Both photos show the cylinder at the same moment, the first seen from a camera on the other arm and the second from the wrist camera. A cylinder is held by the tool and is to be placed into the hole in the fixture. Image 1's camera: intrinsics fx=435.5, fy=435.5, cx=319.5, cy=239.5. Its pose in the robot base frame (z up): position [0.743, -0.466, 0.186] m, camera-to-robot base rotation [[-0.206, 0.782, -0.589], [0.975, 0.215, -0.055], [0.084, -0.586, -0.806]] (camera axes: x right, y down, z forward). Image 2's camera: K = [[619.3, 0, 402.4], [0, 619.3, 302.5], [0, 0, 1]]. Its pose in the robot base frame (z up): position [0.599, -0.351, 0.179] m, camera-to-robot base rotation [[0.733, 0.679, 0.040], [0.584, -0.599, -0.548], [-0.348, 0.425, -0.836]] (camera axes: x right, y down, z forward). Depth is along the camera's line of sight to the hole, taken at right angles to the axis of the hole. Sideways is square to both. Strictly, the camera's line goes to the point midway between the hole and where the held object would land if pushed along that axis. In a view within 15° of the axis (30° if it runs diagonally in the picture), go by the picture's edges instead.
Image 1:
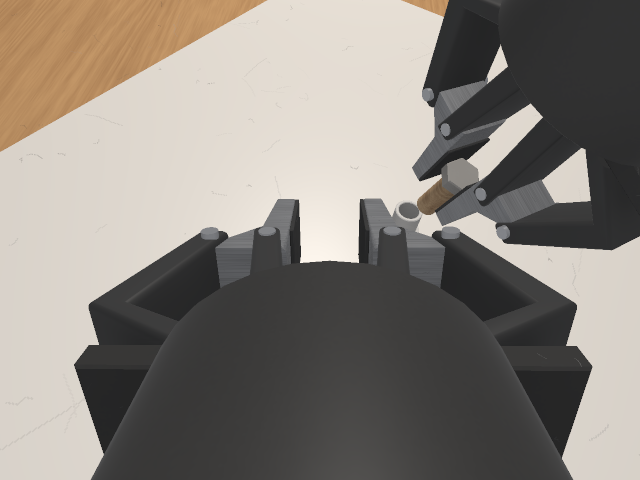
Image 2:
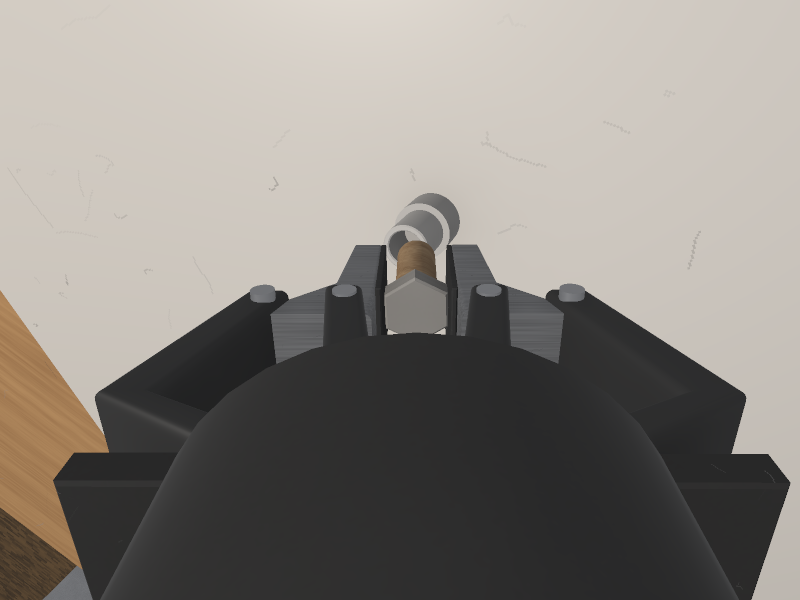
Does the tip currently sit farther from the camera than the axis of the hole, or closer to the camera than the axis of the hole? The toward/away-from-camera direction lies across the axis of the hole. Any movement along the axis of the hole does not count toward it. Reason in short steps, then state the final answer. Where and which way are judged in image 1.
Image 1: tip at (425, 206), hole at (409, 210)
Image 2: tip at (416, 255), hole at (405, 248)
Let g be the gap along the axis, d the offset away from image 1's camera, and s the offset to the right in image 1
s ≈ 6.3 mm
In image 1 it looks 4.2 mm out along the axis: 0.68 g + 0.73 d - 0.02 s = 4.2
In image 2 it looks 3.5 mm across the axis (right is positive): -0.99 d + 0.17 s = 3.5
Solving: g = 9.0 mm, d = -2.5 mm
=> Closer

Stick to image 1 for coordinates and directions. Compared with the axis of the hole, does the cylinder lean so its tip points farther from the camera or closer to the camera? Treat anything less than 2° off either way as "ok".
Farther

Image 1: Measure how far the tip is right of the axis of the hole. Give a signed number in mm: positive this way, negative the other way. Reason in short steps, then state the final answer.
Tip at (425, 206), hole at (409, 210)
Gap along the axis ≈ 9.0 mm
Pushed straight in, it lands at (420, 218)
Its miss has a component of 13.1 px right
Scale that way ≈ 2.08 px/mm
Offset = 13.1 / 2.08 = 6.3 mm
=> 6.3

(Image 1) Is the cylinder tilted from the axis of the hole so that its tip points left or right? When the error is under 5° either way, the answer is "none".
Left
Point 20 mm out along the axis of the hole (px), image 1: (420, 182)
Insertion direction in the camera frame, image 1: [-0.08, 0.59, 0.81]
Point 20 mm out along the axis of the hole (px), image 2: (378, 275)
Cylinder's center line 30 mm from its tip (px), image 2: (416, 305)
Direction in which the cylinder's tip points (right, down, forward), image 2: [0.02, -0.44, 0.90]
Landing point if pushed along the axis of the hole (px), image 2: (427, 244)
